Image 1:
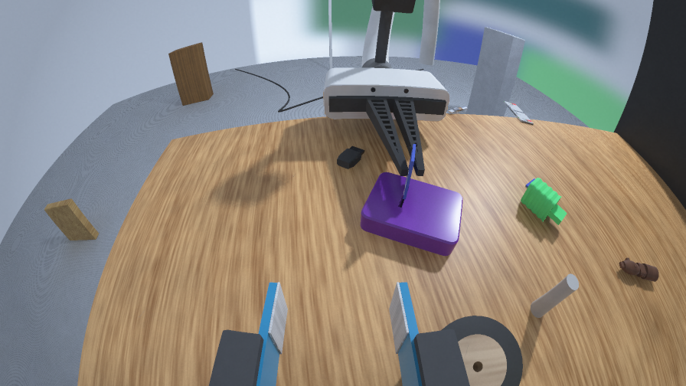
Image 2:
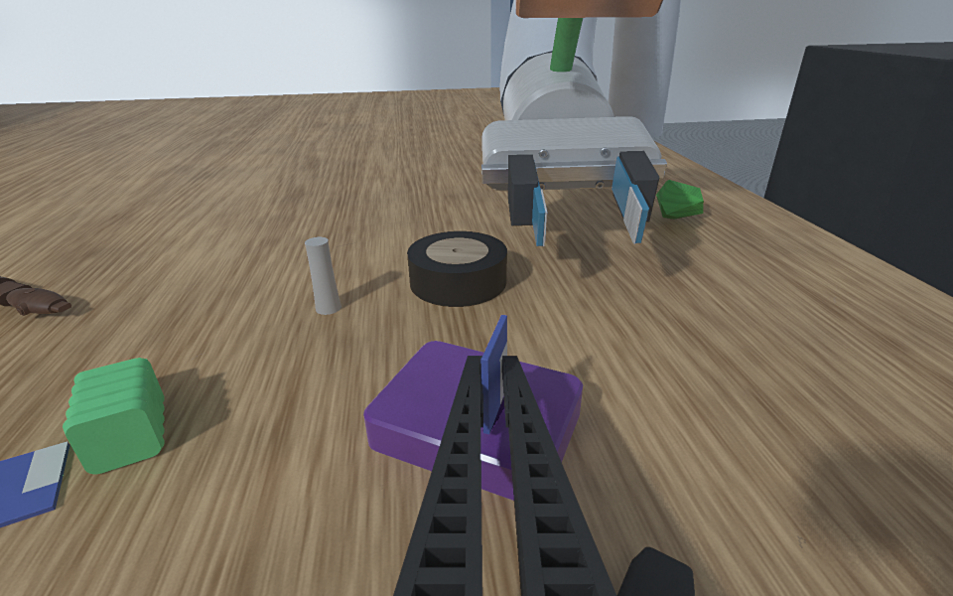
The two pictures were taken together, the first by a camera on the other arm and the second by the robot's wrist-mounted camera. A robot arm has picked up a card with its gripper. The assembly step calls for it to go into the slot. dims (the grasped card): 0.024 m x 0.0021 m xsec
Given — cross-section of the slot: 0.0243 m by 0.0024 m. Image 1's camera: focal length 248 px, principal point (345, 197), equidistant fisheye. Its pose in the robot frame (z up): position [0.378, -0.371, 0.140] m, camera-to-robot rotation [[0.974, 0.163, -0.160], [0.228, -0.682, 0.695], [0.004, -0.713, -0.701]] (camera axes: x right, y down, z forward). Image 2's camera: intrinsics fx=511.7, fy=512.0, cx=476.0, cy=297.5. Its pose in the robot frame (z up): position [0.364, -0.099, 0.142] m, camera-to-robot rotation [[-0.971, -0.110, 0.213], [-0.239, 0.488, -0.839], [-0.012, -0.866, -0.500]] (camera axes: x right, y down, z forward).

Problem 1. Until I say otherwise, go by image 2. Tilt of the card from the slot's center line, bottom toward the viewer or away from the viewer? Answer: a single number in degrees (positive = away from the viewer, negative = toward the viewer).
3
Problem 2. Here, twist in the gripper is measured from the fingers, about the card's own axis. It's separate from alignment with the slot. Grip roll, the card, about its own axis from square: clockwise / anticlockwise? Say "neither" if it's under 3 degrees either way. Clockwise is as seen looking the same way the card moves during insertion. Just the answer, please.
Clockwise
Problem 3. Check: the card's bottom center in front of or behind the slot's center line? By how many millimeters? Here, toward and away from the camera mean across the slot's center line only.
3.7 mm in front
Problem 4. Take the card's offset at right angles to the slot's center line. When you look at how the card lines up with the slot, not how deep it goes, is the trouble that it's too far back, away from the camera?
No
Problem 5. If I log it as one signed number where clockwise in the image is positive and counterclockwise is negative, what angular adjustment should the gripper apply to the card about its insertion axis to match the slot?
7°
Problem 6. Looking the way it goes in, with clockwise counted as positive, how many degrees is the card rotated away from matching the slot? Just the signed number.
-7
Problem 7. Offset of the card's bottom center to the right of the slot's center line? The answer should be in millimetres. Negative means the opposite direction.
-1.3
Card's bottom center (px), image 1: (405, 189)
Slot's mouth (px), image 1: (403, 195)
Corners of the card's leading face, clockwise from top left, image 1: (405, 179), (408, 180), (405, 199), (402, 199)
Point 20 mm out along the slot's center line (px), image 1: (408, 174)
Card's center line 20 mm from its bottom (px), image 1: (410, 166)
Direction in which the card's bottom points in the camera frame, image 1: [-0.02, 0.75, 0.66]
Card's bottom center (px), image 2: (495, 408)
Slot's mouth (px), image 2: (499, 409)
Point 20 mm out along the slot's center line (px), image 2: (500, 364)
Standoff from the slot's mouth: 3.4 mm
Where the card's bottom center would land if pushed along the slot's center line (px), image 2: (495, 416)
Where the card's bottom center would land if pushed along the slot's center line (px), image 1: (405, 192)
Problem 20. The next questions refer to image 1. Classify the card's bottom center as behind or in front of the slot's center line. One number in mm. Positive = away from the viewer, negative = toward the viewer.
3.9
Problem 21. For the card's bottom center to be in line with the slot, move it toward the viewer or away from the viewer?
Toward
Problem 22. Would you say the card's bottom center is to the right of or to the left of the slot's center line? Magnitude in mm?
0.2 mm right
